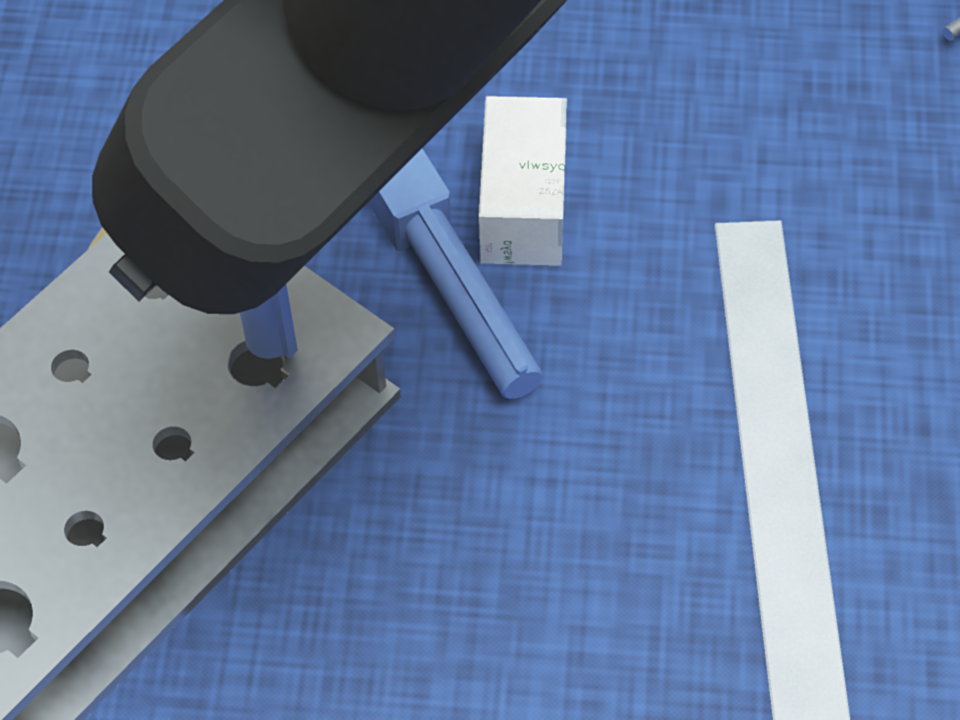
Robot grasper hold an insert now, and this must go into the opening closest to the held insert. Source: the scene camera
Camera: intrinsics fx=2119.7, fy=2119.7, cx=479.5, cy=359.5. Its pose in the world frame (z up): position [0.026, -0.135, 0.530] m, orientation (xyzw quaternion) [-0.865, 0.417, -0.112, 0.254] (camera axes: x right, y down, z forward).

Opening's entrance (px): (255, 362)
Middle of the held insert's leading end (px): (270, 339)
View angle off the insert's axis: 33°
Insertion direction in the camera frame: [0.02, 0.53, 0.85]
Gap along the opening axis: 3.8 mm
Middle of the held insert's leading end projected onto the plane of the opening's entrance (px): (271, 346)
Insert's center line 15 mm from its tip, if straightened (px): (264, 309)
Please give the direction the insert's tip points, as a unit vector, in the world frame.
[0.00, 0.00, -1.00]
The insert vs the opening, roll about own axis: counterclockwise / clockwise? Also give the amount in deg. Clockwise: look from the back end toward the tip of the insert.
Counterclockwise, 1°
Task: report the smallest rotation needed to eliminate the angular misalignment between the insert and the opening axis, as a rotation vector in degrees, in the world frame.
[0, 0, 0]
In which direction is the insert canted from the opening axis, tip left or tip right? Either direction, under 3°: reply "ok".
ok
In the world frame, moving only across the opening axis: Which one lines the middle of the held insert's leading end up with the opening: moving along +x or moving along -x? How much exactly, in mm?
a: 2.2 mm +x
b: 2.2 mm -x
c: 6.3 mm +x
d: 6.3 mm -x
d
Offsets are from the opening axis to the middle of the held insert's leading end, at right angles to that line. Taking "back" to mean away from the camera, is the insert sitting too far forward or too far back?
too far back
